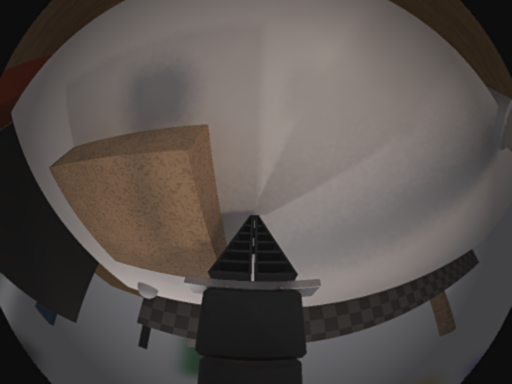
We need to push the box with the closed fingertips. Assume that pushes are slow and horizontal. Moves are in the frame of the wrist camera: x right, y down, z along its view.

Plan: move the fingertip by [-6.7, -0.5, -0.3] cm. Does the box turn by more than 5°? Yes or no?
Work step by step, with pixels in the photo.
The push goes from [254, 221] to [182, 214].
In the photo, it goes mostly left.
The center of mass is at [137, 218]. Projected to the push's height, it's at [143, 209].
The push's line passes through the center of mass.
Pushing left, through the center of mass, slides it with almost no turn.
Answer: No
